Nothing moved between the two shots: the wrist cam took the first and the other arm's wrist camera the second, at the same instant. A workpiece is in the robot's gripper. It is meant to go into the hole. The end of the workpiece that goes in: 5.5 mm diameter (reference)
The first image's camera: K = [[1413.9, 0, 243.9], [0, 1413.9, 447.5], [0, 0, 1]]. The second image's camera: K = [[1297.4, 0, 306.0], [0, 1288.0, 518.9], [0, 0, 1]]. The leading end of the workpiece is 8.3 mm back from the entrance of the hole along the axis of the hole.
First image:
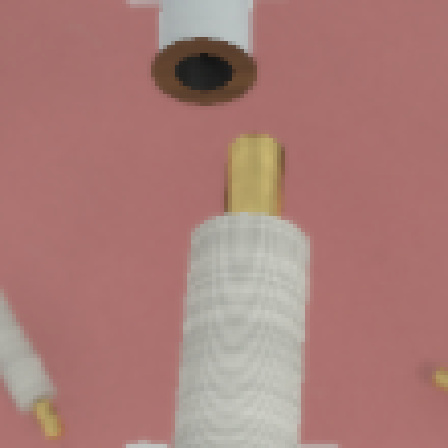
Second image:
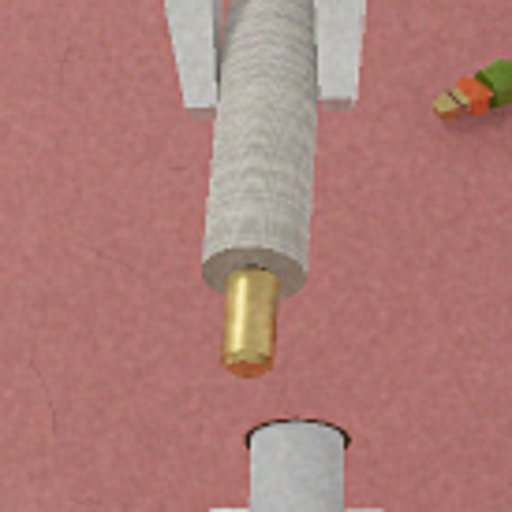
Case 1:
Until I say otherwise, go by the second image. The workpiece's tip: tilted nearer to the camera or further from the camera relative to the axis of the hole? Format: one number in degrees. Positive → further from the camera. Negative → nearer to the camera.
0
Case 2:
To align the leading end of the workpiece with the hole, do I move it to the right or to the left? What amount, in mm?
5.2 mm right
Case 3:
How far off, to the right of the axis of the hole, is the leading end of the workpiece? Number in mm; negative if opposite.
-5.2
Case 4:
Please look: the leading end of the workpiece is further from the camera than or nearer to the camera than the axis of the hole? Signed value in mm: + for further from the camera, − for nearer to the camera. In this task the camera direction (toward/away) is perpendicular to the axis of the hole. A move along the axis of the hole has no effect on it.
+0.9
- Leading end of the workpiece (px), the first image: (257, 145)
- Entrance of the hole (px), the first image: (204, 72)
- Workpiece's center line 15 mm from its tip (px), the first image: (247, 282)
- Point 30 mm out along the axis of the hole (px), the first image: (196, 346)
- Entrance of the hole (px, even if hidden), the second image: (297, 441)
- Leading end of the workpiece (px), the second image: (246, 369)
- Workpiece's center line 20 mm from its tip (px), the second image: (259, 202)
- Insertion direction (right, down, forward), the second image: [-0.01, 0.93, -0.36]
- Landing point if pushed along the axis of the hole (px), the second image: (244, 444)
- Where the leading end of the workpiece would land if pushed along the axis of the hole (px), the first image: (257, 74)
